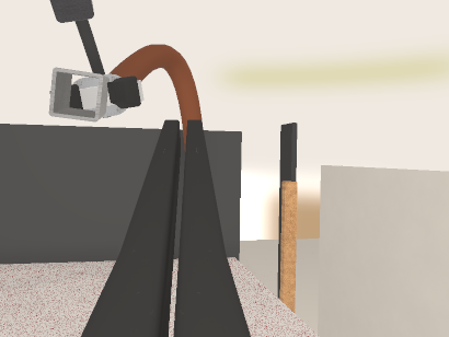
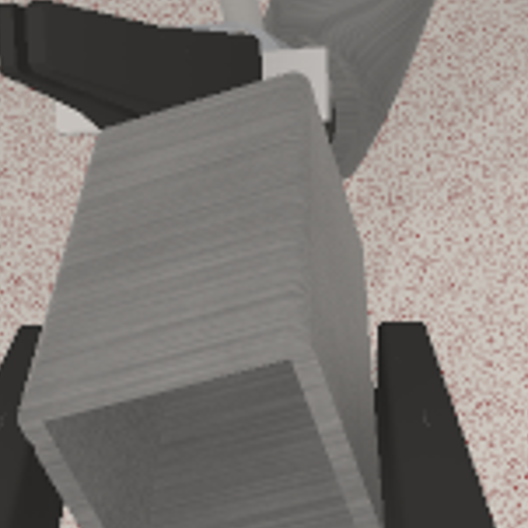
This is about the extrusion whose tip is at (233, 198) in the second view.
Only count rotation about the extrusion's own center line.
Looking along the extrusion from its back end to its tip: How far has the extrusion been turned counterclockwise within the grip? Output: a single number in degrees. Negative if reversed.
16.8
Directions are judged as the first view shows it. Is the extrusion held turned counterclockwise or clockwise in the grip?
clockwise
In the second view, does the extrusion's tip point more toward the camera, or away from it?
away
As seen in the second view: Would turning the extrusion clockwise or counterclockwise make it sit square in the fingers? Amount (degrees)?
clockwise, 16.8°
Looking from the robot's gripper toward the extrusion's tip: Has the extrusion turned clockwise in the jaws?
no
